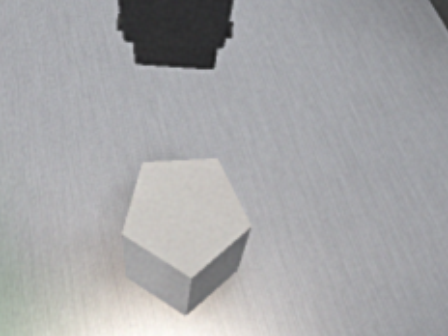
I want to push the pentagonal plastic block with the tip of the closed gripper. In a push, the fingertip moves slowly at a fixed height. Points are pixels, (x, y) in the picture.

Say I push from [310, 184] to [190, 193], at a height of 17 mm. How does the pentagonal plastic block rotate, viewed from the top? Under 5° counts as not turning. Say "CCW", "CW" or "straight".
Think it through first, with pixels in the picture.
In the picture, it goes mostly left.
The center of mass is at [182, 234].
The push's line passes above the center of mass.
Pushing left, above the center of mass, turns it counterclockwise.
Answer: CCW
